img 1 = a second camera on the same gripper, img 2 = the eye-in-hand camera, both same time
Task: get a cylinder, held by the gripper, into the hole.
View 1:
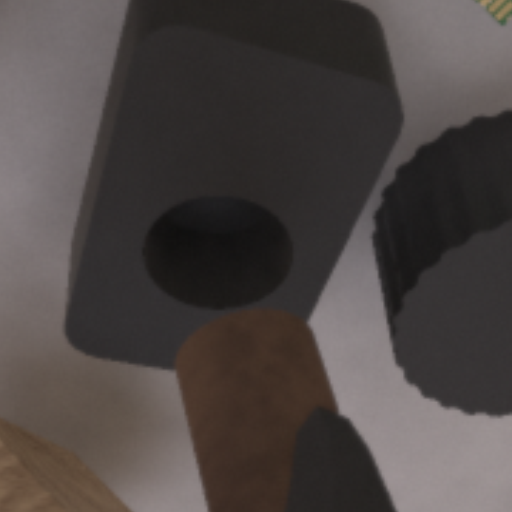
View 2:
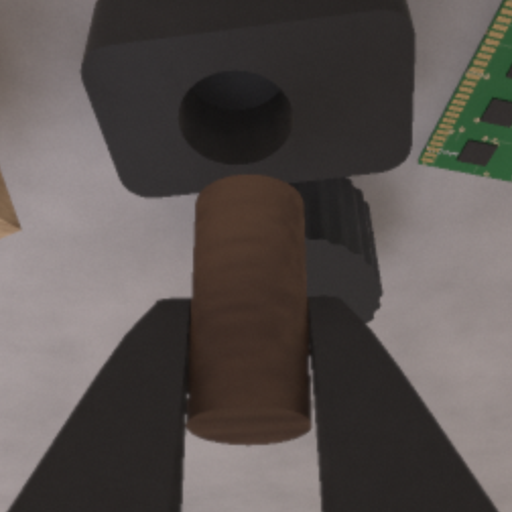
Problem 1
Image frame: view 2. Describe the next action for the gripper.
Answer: Swing the cylinder's back end 11.1 deg closer to the camera, pivoting on its tip. Move the cylinder 3 mm left and 3 mm closer to the camera. Then guide it straight in.
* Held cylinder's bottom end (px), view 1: (246, 356)
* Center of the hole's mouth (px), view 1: (219, 255)
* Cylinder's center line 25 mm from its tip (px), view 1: (282, 486)
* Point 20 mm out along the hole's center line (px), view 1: (222, 336)
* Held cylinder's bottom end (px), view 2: (249, 208)
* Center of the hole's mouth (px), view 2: (235, 120)
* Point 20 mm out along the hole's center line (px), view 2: (235, 179)
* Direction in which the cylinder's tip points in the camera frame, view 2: [-0.01, -0.89, 0.45]
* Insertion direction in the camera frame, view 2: [-0.03, -0.79, 0.61]
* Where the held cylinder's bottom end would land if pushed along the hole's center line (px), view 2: (248, 129)
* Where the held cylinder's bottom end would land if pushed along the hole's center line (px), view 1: (239, 249)

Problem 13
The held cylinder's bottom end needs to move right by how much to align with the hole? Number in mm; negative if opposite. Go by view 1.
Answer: -4

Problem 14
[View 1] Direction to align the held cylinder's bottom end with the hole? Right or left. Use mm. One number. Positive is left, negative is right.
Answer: 4
